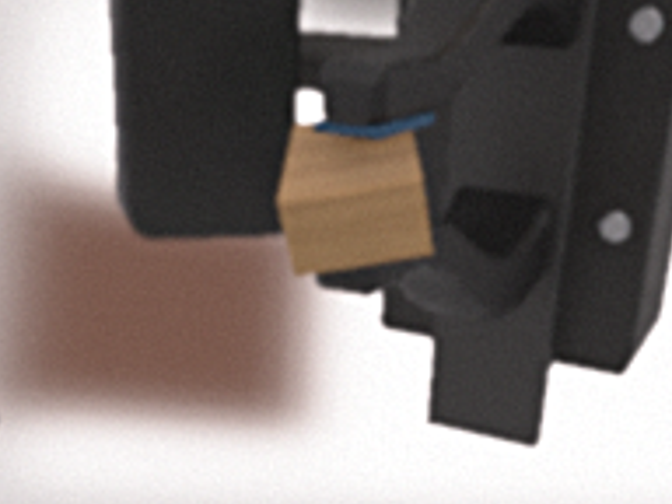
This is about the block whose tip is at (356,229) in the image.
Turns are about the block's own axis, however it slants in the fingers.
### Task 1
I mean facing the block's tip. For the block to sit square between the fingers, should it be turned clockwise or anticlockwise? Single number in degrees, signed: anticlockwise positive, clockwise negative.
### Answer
-13

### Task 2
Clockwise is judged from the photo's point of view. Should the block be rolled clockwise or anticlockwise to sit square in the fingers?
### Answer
Clockwise

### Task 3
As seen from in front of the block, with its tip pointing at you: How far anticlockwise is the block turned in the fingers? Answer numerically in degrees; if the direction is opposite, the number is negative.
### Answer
13

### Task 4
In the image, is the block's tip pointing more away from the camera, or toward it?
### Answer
Toward

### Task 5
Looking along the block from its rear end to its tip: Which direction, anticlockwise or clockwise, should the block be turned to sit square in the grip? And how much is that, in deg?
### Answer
Anticlockwise, 13 degrees
